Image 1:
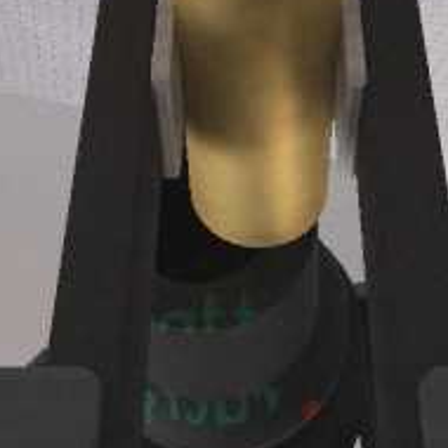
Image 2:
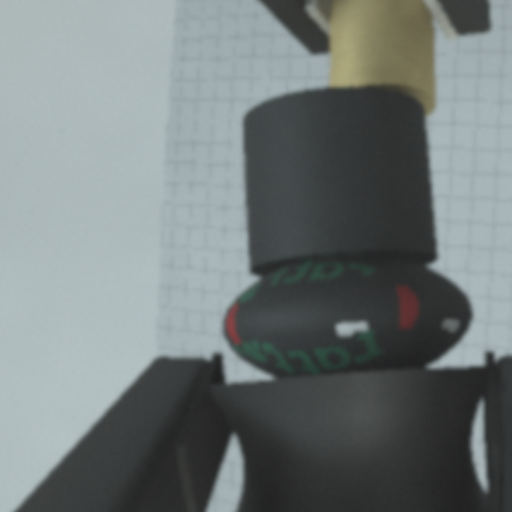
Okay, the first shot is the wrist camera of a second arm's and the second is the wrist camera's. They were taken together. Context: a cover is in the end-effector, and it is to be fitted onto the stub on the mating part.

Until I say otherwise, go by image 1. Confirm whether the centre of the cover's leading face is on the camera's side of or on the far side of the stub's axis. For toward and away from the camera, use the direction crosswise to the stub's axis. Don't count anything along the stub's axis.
Camera's side
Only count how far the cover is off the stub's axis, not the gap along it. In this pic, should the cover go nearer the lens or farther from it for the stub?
Farther
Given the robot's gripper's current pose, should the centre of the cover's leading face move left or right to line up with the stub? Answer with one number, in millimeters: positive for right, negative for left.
6
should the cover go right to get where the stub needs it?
yes
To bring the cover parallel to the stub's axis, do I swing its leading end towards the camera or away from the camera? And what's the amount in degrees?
6° away
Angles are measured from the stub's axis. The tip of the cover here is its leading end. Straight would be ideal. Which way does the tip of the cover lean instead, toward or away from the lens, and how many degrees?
Toward the lens, 6°
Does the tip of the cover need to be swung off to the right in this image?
Yes.
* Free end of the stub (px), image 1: [259, 185]
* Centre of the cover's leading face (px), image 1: [200, 213]
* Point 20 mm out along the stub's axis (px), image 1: [259, 296]
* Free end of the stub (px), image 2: [382, 105]
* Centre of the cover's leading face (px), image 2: [333, 115]
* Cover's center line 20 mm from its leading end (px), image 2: [345, 283]
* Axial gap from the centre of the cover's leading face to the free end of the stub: 1 mm
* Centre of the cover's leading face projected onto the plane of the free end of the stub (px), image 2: [333, 104]
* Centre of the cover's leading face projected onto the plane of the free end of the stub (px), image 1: [199, 204]
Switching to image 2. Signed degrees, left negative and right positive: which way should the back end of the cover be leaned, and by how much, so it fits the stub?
-5°
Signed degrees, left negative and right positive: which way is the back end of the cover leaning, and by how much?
+5°
